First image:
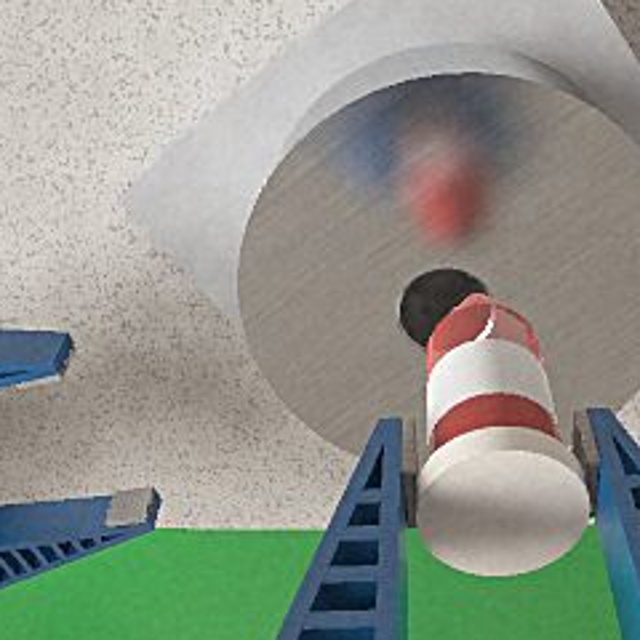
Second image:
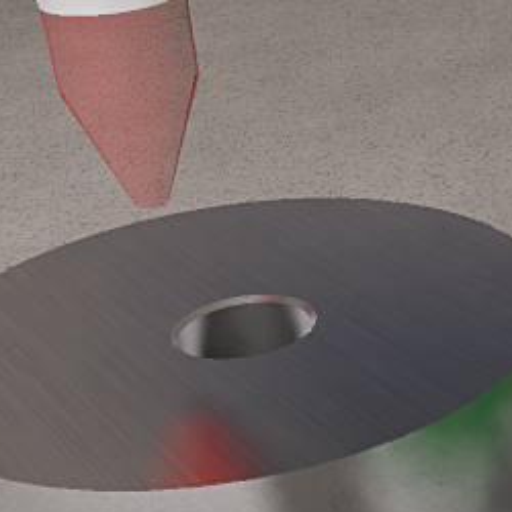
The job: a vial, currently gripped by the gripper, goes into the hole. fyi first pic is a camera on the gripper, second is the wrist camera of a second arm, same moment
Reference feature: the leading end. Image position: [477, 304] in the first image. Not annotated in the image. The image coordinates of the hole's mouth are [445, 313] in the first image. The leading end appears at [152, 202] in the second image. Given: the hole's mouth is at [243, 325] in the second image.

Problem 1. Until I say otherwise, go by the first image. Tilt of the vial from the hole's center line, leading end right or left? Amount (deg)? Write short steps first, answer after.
Leading end at [477, 304]
50 mm back along its center line: [492, 425]
If it were straight, that would be at [500, 419]
The difference has a component of 9.0 px left
At about 4.99 px/mm, that's 9.0 / 4.99 = 1.8 mm
Its tail end leans asin(1.8 / 50) = 2° that way, so its leading end points right
Answer: right, 2 degrees
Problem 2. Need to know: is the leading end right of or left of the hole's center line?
right
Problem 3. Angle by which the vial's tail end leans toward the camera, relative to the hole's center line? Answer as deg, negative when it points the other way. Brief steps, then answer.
Leading end at [477, 304]
50 mm back along its center line: [492, 425]
If it were straight, that would be at [500, 419]
The difference has a component of 4.5 px away from the camera
At about 4.02 px/mm, that's 4.5 / 4.02 = 1.1 mm
Its tail end leans asin(1.1 / 50) = 1° that way, so its leading end points toward the camera
Answer: -1
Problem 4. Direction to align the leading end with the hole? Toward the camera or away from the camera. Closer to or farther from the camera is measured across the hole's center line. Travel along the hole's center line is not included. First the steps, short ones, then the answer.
The first image: leading end at [477, 304], hole at [445, 313]
The second image: leading end at [152, 202], hole at [243, 325]
Let g be the gap along the axis, d the offset away from the first image's camera, and s the offset to the right in the first image
s ≈ 8.9 mm
In the first image it looks -1.4 mm out along the axis: 0.47 g + 0.88 d - 0.04 s = -1.4
In the second image it looks 25.7 mm out along the axis: 0.91 g - 0.04 d + 0.41 s = 25.7
Solving: g = 23.6 mm, d = -13.8 mm
Answer: away
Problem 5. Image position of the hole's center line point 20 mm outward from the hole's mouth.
[449, 349]
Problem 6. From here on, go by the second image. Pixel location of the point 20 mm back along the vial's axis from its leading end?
[132, 98]
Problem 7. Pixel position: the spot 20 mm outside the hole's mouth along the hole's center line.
[226, 228]
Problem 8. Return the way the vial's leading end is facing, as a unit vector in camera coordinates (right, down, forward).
[0.08, 0.81, 0.58]
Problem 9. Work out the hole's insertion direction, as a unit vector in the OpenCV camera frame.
[0.10, 0.83, 0.55]
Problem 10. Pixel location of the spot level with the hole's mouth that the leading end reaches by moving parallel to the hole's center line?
[175, 315]
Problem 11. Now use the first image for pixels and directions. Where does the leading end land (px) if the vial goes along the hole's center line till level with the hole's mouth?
[469, 265]
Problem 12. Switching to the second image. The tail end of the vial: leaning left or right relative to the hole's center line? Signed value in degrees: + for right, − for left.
1
